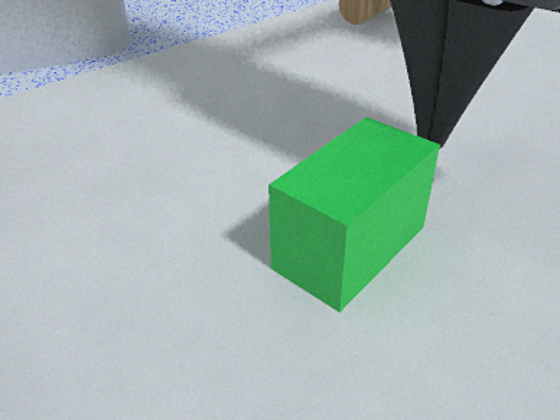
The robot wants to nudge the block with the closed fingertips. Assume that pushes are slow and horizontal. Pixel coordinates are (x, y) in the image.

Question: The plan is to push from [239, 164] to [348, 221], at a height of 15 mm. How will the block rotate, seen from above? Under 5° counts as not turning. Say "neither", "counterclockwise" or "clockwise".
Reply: counterclockwise
